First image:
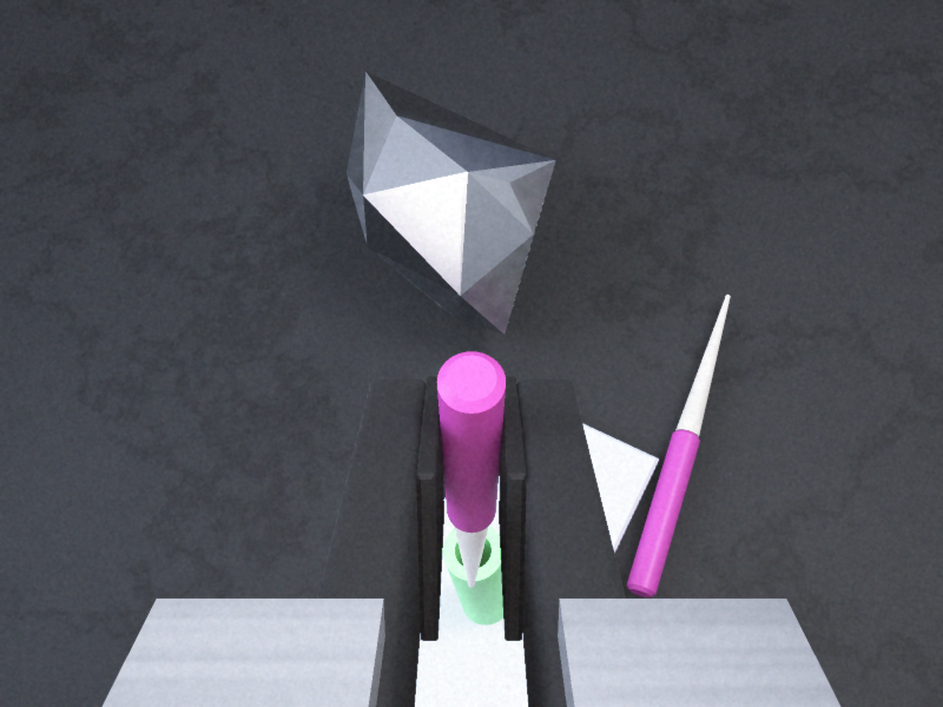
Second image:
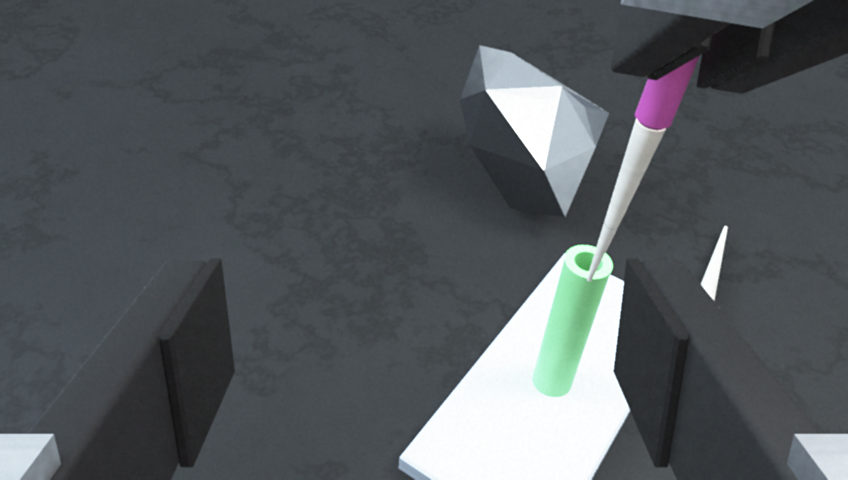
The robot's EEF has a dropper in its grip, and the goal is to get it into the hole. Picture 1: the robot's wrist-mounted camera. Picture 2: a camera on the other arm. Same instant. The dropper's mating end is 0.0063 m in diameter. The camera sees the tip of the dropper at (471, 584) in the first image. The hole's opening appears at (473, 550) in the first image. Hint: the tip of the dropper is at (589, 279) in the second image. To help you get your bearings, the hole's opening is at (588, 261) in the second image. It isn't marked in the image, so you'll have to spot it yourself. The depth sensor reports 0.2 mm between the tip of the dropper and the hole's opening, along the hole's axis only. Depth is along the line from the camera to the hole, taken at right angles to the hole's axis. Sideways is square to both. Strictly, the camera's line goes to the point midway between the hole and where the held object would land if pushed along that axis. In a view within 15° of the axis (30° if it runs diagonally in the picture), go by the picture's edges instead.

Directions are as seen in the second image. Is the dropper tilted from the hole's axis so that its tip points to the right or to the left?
Left
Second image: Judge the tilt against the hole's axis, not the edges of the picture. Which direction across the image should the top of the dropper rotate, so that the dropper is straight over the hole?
Left
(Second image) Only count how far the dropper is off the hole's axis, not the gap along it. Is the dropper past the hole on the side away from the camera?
No
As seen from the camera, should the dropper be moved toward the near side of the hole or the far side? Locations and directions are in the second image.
far
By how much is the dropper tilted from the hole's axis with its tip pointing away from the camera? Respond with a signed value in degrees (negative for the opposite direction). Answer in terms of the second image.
-3
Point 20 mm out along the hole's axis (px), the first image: (466, 522)
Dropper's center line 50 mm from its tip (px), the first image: (471, 500)
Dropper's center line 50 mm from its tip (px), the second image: (659, 102)
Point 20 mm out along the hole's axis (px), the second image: (607, 200)
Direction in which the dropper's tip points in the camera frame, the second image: [-0.13, 0.74, 0.66]
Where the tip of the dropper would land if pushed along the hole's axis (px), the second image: (589, 280)
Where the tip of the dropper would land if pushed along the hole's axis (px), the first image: (471, 584)
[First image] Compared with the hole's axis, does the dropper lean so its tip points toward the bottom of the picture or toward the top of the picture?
Down
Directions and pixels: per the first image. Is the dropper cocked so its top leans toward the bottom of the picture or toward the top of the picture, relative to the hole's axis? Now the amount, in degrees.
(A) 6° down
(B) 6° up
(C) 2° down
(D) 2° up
D
